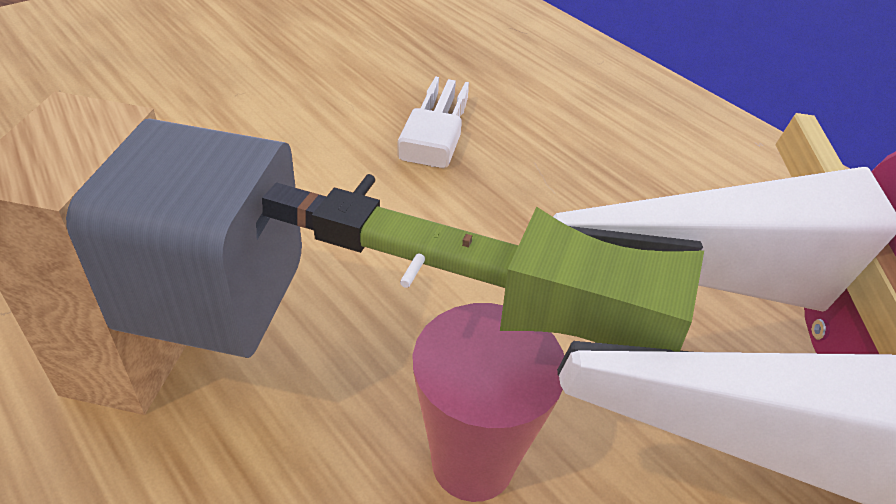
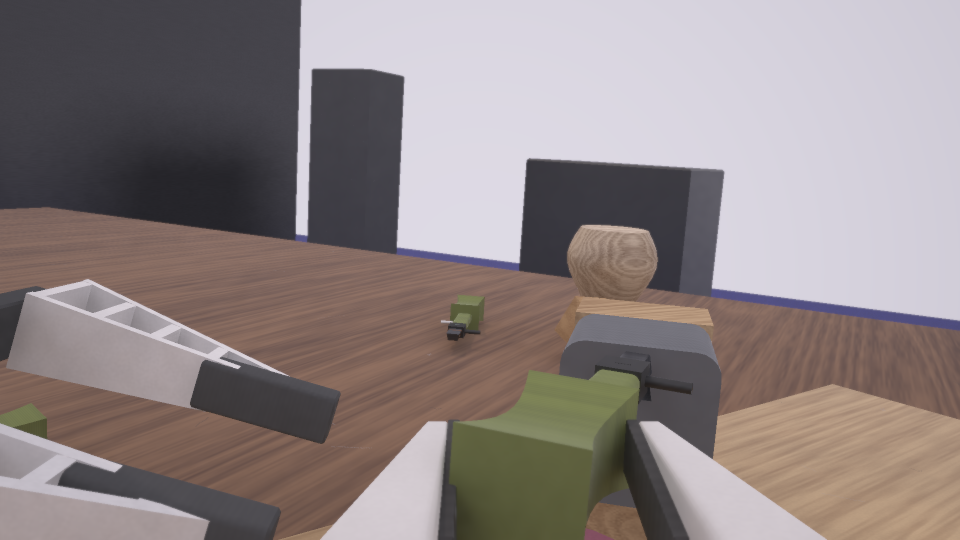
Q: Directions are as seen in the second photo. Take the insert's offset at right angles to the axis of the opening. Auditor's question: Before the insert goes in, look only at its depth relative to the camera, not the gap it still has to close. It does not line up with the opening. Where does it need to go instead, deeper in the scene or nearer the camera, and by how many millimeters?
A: Deeper in the scene, 8 mm

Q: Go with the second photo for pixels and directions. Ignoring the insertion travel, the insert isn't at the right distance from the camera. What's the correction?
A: Move it farther from the camera.

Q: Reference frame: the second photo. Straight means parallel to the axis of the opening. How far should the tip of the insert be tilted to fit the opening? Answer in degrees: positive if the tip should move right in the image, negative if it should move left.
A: -9°

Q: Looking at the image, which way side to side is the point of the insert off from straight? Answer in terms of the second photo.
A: Right

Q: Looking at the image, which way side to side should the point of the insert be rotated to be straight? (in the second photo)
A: Left

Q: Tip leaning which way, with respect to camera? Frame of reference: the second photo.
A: Away from the camera.
